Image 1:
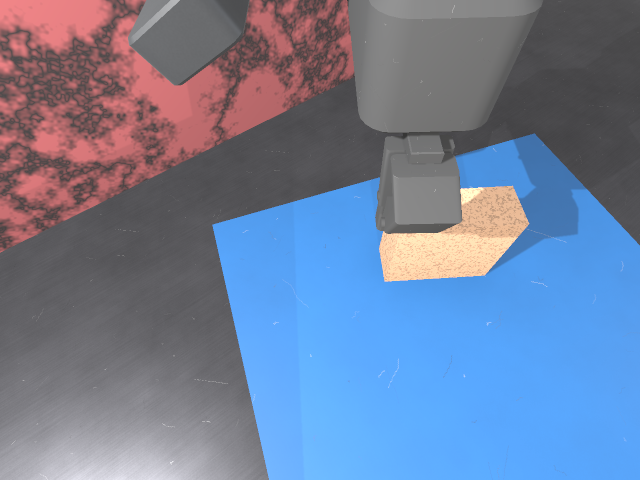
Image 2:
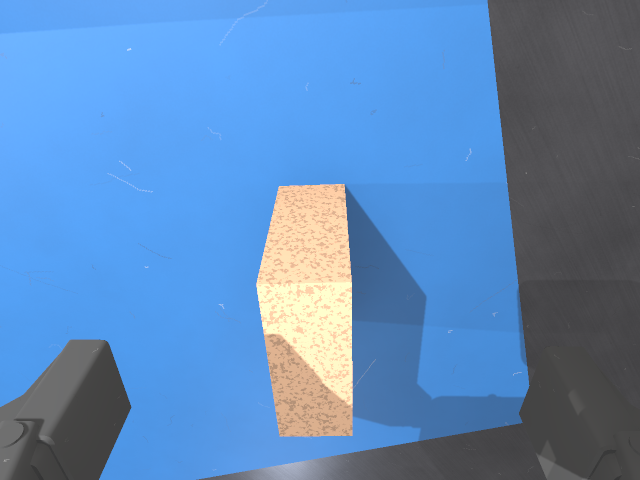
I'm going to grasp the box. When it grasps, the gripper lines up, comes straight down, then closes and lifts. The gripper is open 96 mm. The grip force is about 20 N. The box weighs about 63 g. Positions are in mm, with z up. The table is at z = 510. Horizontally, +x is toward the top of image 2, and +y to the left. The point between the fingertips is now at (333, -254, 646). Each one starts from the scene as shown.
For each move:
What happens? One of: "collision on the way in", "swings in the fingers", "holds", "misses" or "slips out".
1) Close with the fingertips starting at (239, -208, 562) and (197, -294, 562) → slips out
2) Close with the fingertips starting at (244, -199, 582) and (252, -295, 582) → holds
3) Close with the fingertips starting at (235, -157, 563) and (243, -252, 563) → collision on the way in
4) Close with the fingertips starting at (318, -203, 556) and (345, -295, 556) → slips out
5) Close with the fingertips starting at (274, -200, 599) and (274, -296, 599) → misses
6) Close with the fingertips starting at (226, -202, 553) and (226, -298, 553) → holds
